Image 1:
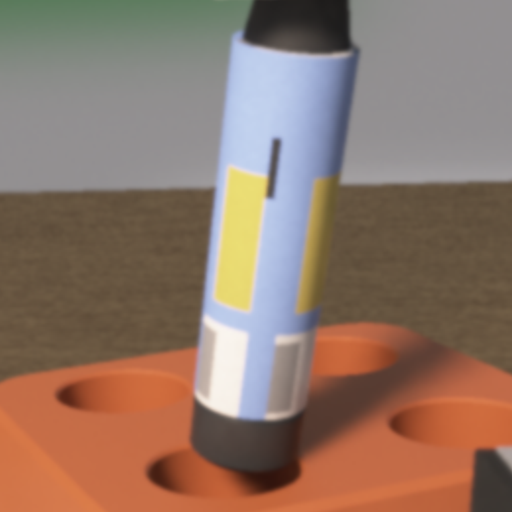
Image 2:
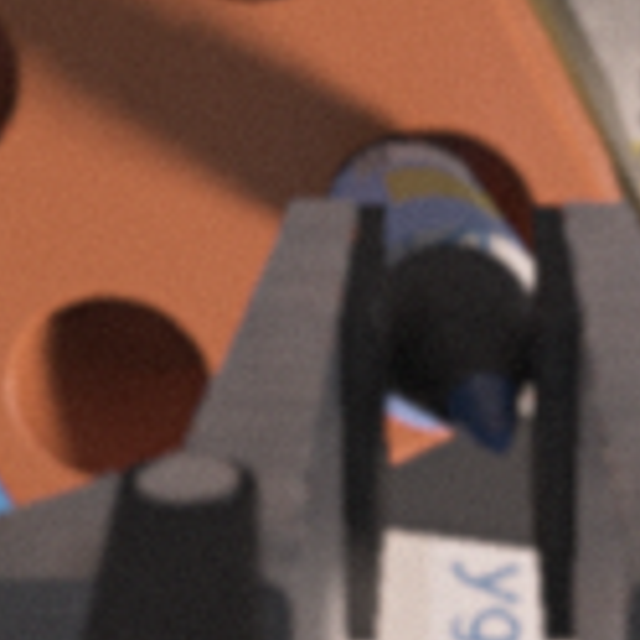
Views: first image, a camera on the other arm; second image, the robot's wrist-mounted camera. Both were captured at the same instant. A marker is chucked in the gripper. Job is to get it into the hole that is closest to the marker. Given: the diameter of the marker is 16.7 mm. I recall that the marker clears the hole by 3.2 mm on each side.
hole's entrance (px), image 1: x=224, y=467
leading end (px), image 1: x=243, y=450
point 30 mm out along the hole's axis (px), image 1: x=220, y=269
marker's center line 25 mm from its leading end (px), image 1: x=263, y=294
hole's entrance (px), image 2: x=432, y=229
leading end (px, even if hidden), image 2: x=399, y=209
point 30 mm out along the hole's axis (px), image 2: x=428, y=322
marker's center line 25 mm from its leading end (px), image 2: x=416, y=250
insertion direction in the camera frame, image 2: [0.00, -0.34, 0.94]
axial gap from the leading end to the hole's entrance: 1.4 mm
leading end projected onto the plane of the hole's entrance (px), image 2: x=399, y=205
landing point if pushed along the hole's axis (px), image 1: x=243, y=458
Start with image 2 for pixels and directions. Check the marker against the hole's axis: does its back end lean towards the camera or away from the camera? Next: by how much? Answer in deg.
8 degrees towards
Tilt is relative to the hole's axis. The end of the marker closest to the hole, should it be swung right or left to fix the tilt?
It should be swung right.
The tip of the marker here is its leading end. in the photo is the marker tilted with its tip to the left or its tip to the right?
left
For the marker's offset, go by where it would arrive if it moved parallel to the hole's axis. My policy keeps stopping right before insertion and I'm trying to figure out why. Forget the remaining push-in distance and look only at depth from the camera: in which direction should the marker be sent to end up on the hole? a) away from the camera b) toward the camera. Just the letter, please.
a
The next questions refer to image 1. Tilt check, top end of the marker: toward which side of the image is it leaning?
Right
